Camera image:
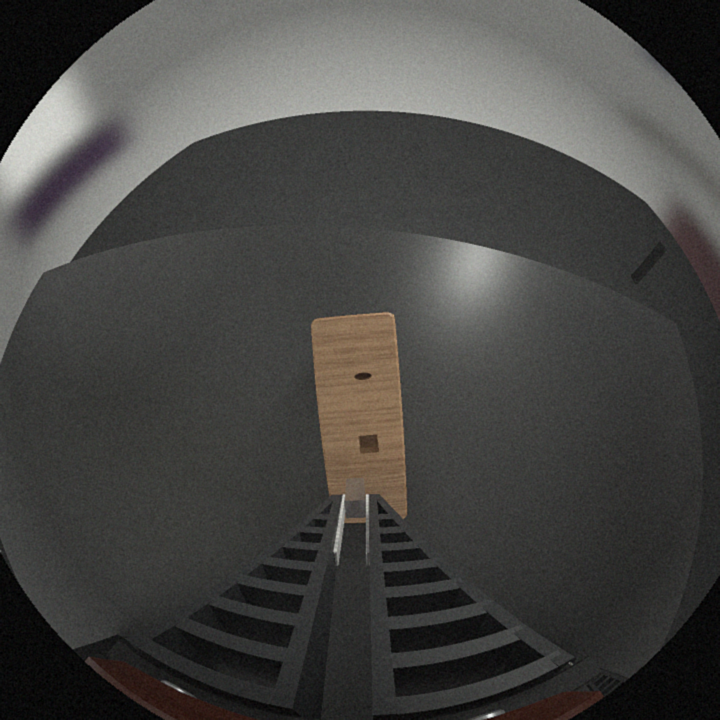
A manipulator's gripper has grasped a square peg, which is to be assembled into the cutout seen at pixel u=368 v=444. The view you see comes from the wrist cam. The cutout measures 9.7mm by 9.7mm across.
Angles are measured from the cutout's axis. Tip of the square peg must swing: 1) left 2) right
2
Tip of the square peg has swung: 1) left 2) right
1
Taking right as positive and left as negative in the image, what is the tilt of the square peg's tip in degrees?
-2°
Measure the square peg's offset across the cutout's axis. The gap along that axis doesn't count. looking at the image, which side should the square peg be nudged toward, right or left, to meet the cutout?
right
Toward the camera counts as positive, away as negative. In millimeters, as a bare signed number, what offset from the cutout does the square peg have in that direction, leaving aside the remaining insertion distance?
-20
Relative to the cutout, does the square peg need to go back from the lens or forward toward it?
Forward toward the lens, 20 mm.
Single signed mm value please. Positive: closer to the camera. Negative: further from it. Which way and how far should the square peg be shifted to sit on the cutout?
20
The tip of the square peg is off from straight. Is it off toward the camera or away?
away
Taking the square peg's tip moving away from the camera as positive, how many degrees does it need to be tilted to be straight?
-6°
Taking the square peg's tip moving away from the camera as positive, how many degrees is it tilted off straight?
6°
